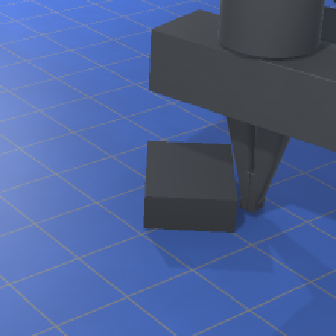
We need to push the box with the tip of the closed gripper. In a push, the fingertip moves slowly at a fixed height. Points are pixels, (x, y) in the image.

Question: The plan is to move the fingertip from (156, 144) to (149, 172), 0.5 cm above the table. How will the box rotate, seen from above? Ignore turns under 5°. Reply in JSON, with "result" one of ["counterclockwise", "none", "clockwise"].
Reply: {"result": "counterclockwise"}
